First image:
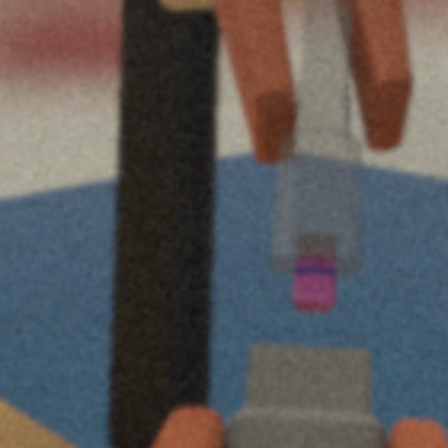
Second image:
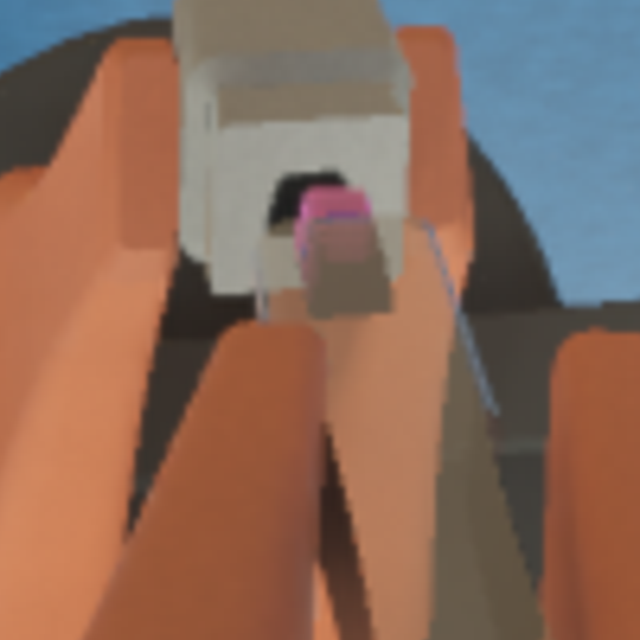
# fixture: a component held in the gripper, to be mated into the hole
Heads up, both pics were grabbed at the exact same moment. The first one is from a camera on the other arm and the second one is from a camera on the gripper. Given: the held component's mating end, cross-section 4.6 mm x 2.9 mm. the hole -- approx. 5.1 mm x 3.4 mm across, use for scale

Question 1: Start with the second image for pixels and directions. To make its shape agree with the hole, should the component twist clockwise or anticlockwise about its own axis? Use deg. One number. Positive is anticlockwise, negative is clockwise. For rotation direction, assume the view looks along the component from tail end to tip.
0
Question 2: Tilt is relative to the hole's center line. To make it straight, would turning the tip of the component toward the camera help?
No
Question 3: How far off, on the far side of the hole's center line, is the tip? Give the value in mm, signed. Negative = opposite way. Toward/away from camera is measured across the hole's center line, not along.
-2.9
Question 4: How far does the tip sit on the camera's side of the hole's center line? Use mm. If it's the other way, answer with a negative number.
2.9
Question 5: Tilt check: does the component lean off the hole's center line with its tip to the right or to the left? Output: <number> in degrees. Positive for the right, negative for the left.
1
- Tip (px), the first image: [313, 306]
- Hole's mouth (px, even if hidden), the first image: [309, 369]
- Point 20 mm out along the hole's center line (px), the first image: [318, 192]
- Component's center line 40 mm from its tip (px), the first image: [326, 24]
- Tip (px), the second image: [334, 212]
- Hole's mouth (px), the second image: [310, 203]
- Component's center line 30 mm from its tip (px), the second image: [431, 607]
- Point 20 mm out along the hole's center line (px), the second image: [361, 391]
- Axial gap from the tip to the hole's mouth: 7.9 mm
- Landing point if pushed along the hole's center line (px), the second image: [316, 151]
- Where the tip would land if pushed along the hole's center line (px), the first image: [309, 383]
